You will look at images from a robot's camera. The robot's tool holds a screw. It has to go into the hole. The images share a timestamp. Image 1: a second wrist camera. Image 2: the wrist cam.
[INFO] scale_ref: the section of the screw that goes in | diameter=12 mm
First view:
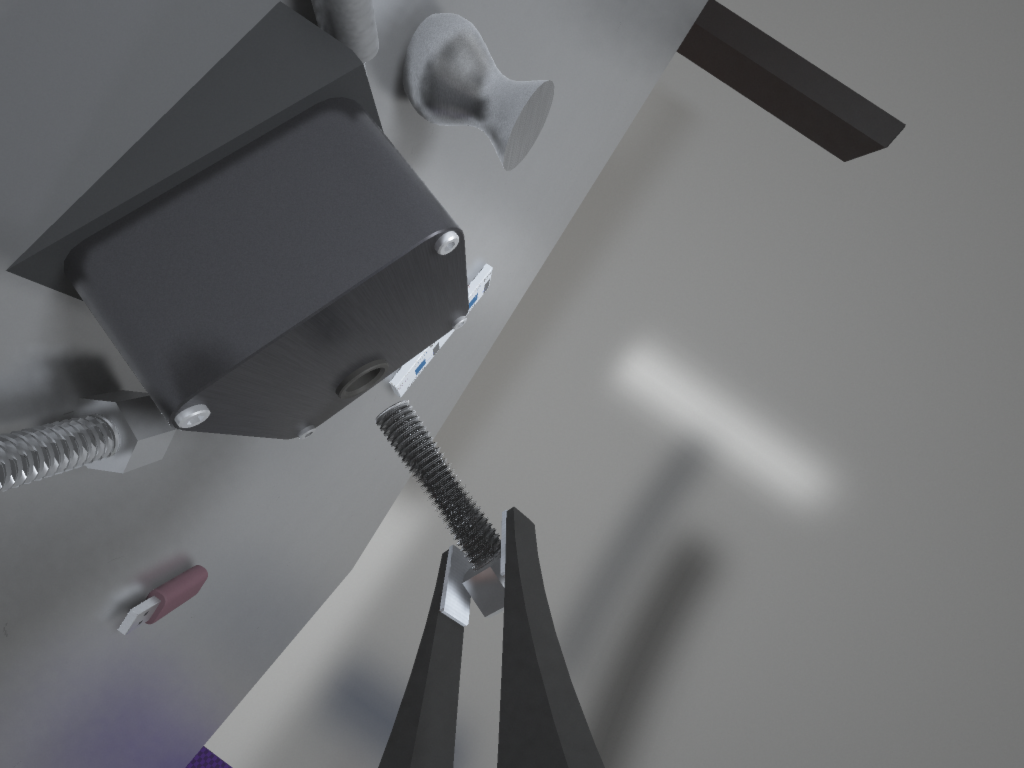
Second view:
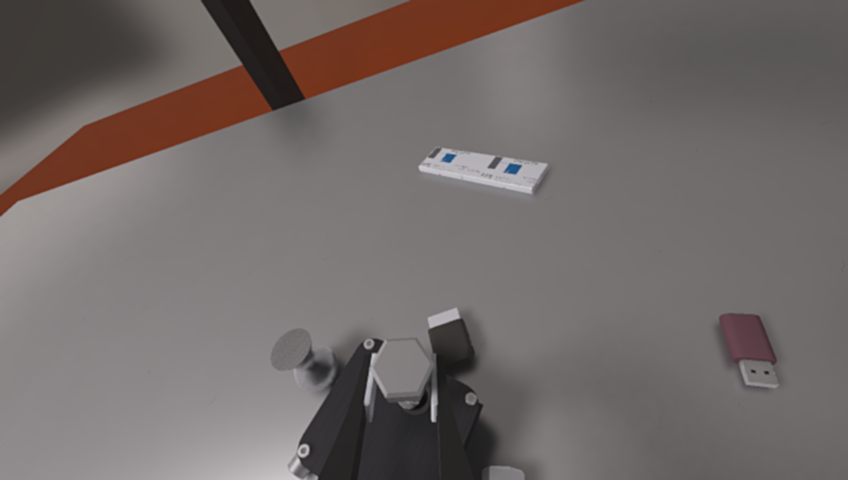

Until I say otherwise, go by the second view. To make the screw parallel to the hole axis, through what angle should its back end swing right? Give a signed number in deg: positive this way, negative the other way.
-2
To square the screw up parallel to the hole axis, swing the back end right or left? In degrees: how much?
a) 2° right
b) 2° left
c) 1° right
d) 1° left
b
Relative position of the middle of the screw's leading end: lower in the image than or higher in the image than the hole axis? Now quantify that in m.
lower, 0.002 m
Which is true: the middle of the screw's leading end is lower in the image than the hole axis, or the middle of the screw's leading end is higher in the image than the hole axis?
lower
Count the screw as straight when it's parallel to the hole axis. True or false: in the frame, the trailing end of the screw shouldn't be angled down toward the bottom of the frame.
True
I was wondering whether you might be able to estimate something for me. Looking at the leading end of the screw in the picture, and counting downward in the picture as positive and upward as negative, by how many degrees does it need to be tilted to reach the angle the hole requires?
+2°
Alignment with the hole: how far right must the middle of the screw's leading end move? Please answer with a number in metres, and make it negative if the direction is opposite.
+0.003
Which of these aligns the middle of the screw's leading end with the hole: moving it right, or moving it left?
right
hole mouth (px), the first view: (365, 382)
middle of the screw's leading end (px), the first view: (391, 410)
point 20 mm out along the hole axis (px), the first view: (403, 433)
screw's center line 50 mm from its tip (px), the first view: (486, 551)
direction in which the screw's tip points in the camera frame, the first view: [-0.58, -0.81, 0.11]
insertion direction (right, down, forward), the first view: [-0.62, -0.78, 0.08]
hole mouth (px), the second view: (416, 395)
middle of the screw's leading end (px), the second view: (408, 395)
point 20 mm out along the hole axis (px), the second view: (413, 387)
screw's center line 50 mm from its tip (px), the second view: (403, 374)
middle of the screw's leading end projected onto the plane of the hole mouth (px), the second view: (410, 400)
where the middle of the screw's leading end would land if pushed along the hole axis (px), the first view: (366, 377)
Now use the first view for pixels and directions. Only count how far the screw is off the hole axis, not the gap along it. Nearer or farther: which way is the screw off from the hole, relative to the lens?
Nearer
